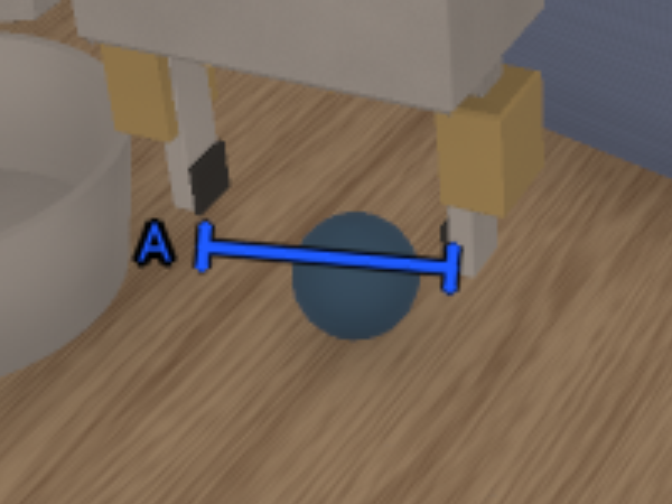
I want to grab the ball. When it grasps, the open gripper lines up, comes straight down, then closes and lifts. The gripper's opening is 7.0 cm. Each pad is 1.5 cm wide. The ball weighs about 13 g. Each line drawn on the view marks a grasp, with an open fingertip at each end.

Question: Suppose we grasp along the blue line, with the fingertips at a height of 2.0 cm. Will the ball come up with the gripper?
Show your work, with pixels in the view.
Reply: Open fingertips: [203, 246] and [451, 268]
Way in: clear.
The fingers overlap it by 1.5 cm from their tips.
Width at the pads: 3.3 cm
Once gripped, the pads press on it about 10° from head-on.
Weight: about 13 g
Center of mass: [355, 276], 0.4 cm horizontally from the middle of where it's gripped
The pads can hold that.
Answer: Yes.
